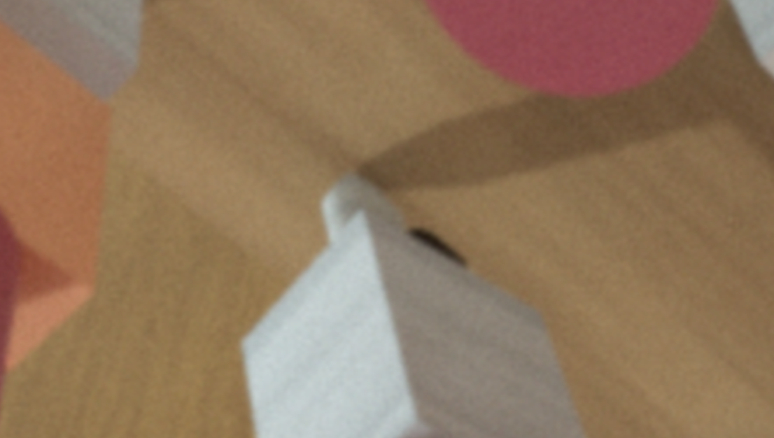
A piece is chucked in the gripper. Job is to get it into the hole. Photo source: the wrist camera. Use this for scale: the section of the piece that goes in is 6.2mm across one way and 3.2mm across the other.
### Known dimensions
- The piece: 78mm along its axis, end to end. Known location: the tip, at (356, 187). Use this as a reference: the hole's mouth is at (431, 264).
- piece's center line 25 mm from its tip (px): (417, 422)
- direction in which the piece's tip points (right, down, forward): [-0.15, -0.62, 0.77]

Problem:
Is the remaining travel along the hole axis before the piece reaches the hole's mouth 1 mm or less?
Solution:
yes
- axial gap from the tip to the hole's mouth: 1 mm
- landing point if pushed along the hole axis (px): (356, 181)

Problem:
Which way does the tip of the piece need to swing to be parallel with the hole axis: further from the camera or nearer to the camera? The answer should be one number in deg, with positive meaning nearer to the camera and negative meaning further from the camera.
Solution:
-3

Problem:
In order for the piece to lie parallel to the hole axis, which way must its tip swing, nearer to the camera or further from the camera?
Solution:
further

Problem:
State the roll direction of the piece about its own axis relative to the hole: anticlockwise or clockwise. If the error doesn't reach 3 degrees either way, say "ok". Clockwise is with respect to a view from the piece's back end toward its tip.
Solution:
anticlockwise

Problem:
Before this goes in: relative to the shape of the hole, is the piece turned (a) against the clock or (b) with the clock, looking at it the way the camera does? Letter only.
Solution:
a

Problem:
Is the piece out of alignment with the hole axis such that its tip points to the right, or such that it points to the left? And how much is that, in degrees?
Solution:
left, 5 degrees

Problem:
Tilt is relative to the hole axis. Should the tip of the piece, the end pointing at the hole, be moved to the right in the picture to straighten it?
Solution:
Yes

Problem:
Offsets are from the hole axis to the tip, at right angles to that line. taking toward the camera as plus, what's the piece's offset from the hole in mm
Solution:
+8 mm

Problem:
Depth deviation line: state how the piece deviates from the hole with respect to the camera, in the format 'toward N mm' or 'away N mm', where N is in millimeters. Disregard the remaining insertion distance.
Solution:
toward 8 mm
